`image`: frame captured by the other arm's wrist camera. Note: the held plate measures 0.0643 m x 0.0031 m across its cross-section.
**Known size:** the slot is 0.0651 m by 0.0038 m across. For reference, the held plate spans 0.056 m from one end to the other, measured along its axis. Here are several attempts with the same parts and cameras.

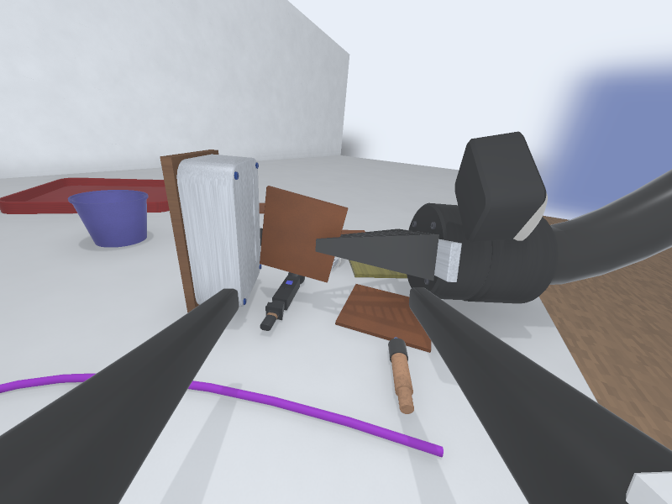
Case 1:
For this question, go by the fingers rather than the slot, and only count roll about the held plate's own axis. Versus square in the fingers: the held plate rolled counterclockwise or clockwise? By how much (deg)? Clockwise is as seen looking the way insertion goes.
26° counterclockwise
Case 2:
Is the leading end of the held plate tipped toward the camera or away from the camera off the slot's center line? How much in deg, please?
6° away
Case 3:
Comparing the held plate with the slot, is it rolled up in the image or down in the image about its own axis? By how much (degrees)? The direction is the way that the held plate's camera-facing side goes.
8° down
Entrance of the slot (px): (254, 222)
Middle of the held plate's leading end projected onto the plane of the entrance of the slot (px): (254, 227)
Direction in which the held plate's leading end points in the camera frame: [-0.96, -0.27, 0.00]
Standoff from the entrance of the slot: 6 mm

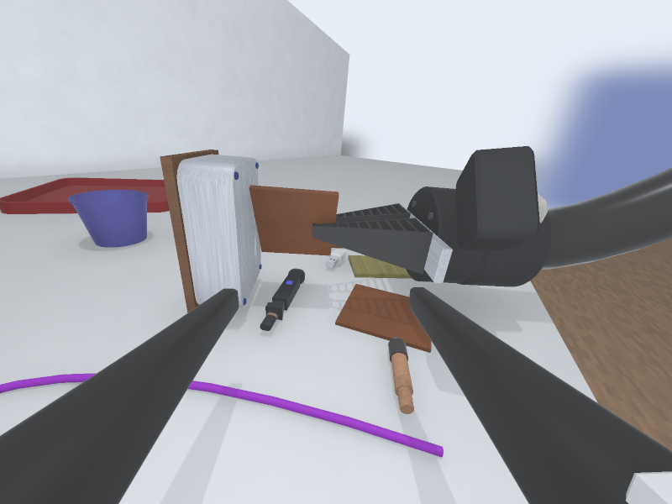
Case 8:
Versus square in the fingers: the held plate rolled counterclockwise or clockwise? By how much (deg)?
28° counterclockwise
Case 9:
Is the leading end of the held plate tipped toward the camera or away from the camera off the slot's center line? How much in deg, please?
0°
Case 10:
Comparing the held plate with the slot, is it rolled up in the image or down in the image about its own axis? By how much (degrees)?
28° down
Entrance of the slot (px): (254, 222)
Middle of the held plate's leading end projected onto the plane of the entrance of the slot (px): (253, 222)
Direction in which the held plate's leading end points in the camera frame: [-0.99, -0.06, -0.09]
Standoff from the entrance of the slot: 2 mm

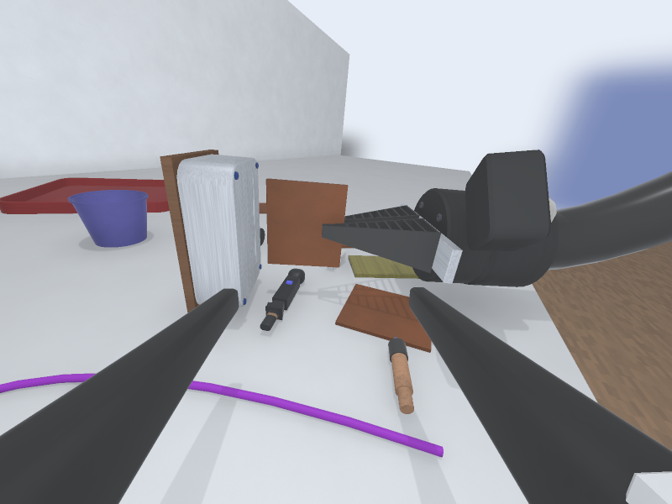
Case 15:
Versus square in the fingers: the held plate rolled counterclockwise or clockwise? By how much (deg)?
0°
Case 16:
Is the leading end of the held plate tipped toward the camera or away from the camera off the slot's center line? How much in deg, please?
0°
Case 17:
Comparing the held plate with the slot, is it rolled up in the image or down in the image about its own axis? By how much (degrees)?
0°
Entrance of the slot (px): (254, 222)
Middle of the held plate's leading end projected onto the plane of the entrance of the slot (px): (254, 222)
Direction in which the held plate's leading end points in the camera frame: [-0.99, -0.06, -0.09]
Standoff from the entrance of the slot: 9 mm

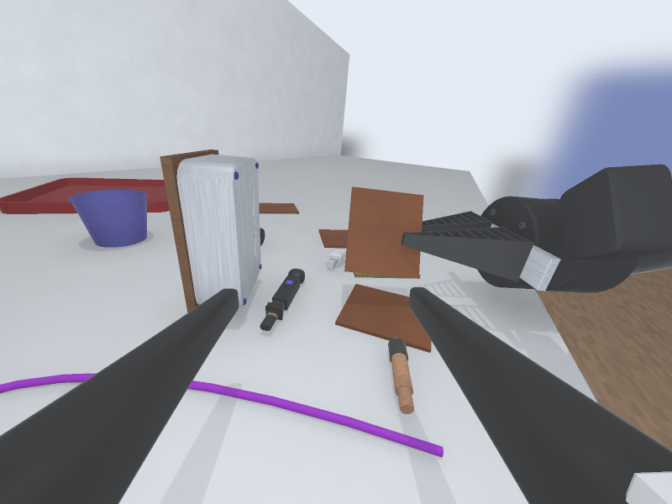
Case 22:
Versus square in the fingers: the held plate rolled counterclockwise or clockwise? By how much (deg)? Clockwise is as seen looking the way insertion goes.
30° clockwise
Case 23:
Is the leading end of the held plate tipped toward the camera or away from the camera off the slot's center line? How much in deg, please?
1° away
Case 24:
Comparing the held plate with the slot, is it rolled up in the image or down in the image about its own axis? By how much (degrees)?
30° up
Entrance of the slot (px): (254, 222)
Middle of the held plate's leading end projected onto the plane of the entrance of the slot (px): (254, 222)
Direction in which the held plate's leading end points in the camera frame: [-0.99, -0.10, -0.08]
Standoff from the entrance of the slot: 69 mm

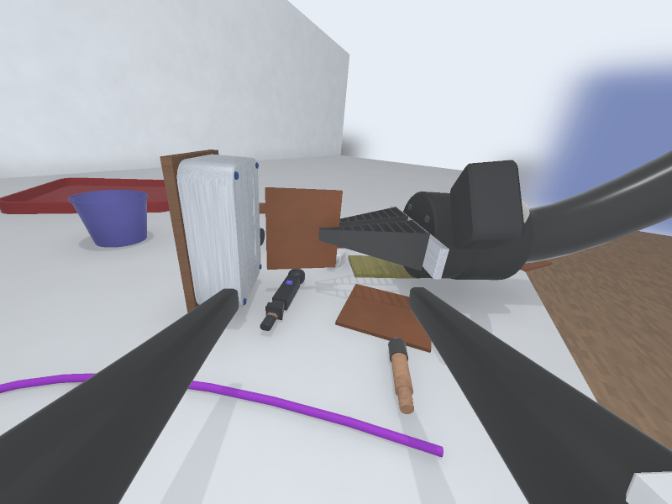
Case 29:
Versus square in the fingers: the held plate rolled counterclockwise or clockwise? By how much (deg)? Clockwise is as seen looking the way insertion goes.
0°
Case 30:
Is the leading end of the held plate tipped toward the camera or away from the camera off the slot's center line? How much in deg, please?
10° toward
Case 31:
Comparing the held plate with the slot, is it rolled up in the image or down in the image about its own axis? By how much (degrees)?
0°
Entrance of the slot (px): (254, 222)
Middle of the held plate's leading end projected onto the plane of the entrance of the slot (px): (255, 230)
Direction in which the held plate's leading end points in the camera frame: [-0.97, 0.02, -0.25]
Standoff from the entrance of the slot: 8 mm

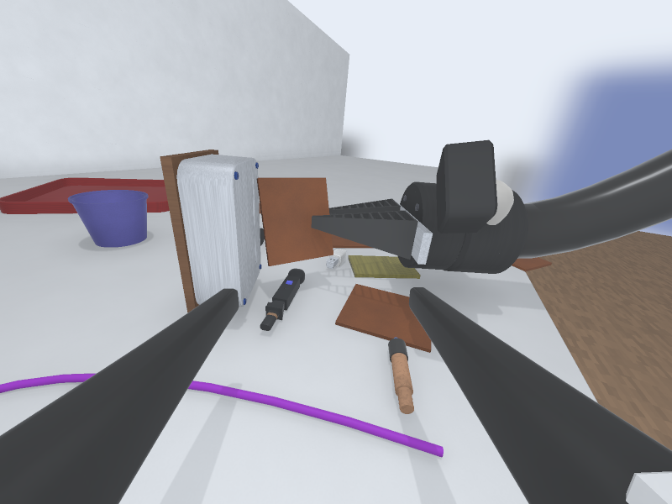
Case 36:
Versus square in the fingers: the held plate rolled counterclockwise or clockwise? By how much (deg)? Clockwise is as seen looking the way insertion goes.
18° clockwise
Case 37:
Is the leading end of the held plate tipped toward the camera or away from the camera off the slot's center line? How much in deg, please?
27° toward
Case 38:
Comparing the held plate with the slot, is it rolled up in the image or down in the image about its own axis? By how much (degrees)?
20° up
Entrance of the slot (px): (254, 222)
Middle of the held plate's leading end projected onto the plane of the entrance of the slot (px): (254, 222)
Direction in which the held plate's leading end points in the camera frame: [-0.85, 0.15, -0.51]
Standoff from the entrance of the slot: 6 mm

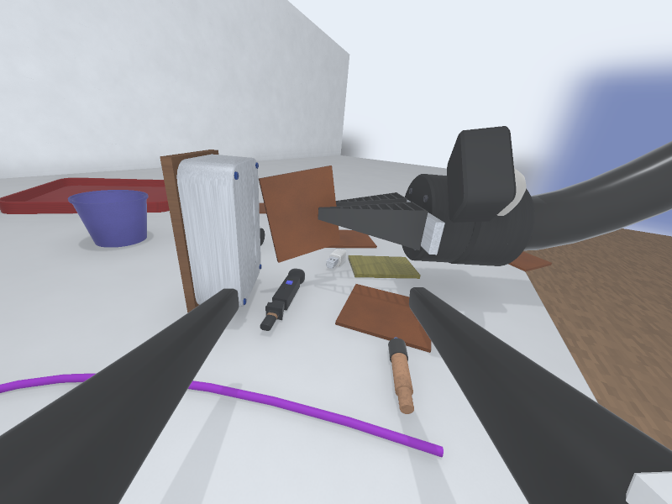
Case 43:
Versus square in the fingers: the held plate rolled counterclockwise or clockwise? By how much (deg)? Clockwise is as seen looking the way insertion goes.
3° counterclockwise
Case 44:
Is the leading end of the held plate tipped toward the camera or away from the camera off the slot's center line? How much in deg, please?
22° toward
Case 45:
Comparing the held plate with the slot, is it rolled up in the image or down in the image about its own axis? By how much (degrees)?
2° up
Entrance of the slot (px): (254, 222)
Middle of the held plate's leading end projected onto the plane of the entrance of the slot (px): (254, 222)
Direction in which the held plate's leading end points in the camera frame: [-0.87, 0.29, -0.40]
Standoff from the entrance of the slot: 10 mm

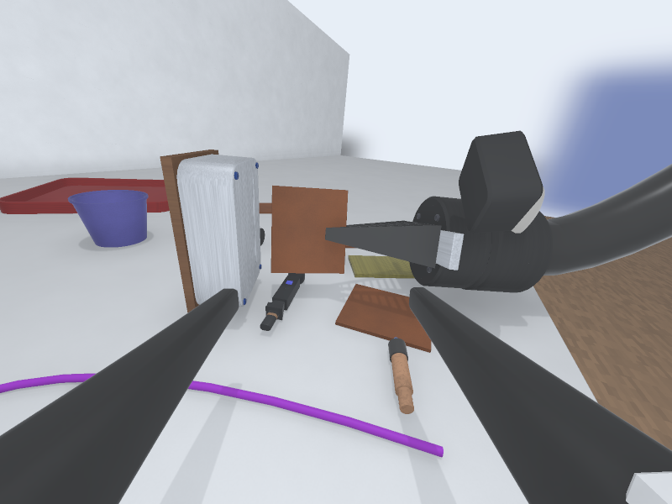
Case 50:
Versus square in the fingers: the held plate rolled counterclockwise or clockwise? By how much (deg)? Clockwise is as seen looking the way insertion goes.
3° clockwise
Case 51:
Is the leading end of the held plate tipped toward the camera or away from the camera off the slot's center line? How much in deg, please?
5° toward
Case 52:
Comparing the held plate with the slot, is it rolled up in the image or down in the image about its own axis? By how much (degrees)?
17° up
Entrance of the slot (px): (254, 222)
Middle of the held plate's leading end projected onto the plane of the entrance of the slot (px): (254, 228)
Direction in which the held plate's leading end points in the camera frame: [-0.99, -0.02, -0.16]
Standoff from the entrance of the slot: 12 mm
